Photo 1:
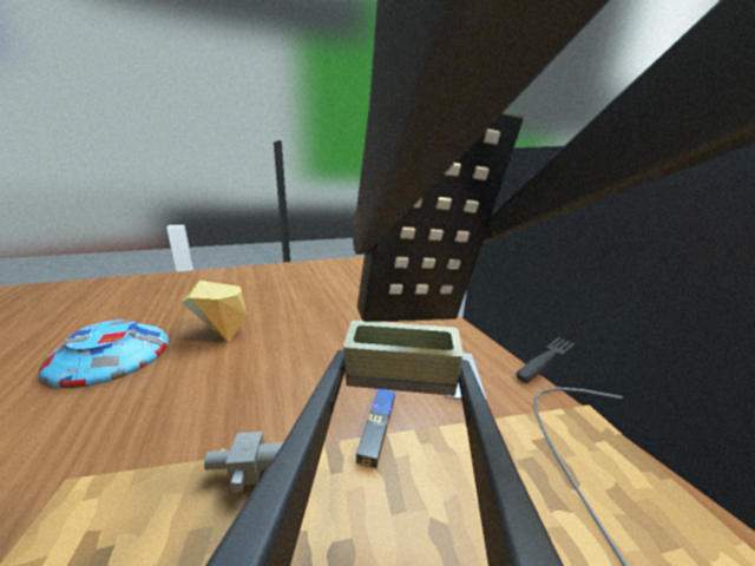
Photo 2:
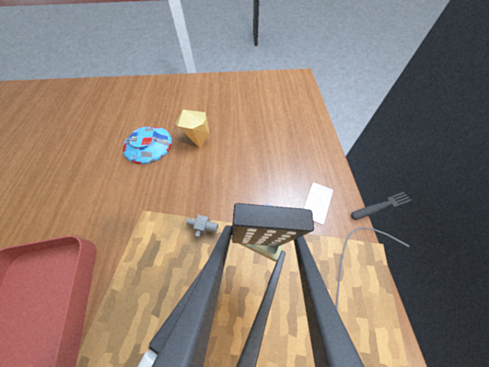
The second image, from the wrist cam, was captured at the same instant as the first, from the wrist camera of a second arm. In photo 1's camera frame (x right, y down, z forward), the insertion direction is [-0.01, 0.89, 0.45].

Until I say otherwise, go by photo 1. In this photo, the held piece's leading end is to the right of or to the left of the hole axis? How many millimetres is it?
1.5 mm right
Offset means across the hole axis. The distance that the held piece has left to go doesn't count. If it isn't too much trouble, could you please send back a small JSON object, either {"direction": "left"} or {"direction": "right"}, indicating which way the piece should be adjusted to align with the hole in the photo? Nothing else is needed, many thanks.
{"direction": "left"}
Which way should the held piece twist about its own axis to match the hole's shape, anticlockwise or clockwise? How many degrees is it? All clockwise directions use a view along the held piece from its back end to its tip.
22° clockwise
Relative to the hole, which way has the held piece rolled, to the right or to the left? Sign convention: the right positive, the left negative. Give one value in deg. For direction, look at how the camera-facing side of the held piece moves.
22
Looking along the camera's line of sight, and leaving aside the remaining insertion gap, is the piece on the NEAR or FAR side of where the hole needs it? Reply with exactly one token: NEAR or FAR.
NEAR
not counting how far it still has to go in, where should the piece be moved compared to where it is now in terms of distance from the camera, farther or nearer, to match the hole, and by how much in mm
farther, 3.0 mm
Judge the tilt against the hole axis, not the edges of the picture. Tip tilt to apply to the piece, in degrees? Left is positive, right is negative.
-8°
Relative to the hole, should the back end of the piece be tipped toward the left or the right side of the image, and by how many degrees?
Toward the left side, 8 degrees
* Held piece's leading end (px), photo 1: (407, 313)
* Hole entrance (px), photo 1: (403, 336)
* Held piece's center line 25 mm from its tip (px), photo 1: (419, 264)
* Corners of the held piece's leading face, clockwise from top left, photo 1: (357, 307), (444, 305), (456, 319), (363, 322)
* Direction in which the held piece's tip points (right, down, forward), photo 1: [-0.16, 0.88, 0.45]
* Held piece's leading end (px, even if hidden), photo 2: (256, 237)
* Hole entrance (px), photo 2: (256, 237)
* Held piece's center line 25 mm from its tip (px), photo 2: (259, 233)
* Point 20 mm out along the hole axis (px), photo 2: (256, 233)
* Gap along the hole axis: 15.7 mm
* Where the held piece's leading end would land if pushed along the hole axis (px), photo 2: (256, 240)
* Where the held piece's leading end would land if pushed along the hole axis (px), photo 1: (405, 340)
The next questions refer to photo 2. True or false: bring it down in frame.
False
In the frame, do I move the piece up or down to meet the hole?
up
